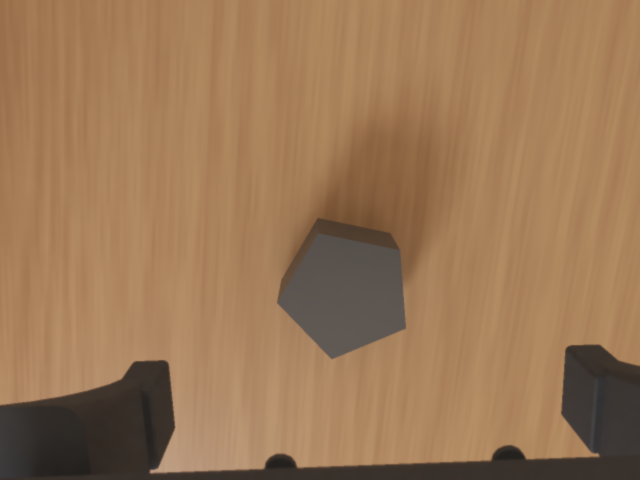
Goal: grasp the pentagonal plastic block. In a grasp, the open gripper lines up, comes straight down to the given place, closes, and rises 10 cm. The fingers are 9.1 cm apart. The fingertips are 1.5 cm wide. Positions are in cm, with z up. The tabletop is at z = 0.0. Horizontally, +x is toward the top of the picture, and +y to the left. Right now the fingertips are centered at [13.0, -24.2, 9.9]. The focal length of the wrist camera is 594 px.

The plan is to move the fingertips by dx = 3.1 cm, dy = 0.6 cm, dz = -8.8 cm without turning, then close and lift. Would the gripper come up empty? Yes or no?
Yes

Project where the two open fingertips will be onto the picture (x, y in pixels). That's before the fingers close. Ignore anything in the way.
[207, 201] and [456, 192]

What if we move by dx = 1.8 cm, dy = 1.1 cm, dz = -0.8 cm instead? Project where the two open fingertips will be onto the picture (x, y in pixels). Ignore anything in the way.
[130, 311] and [509, 297]

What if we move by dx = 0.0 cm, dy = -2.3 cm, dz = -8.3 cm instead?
[286, 286] and [531, 277]

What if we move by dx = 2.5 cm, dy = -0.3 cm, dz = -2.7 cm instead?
[201, 262] and [540, 249]
